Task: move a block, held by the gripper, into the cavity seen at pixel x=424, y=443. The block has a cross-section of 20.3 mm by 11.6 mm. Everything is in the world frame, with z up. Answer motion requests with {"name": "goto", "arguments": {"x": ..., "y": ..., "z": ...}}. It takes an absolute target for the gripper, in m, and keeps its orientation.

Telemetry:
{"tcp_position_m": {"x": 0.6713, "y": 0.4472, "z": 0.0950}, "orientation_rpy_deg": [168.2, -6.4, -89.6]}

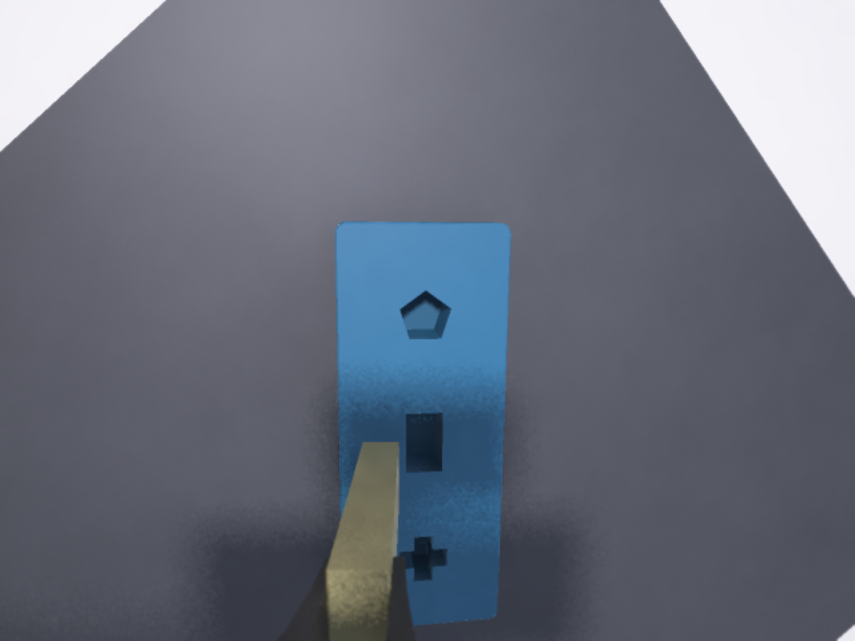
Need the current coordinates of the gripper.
{"x": 0.6713, "y": 0.4472, "z": 0.0950}
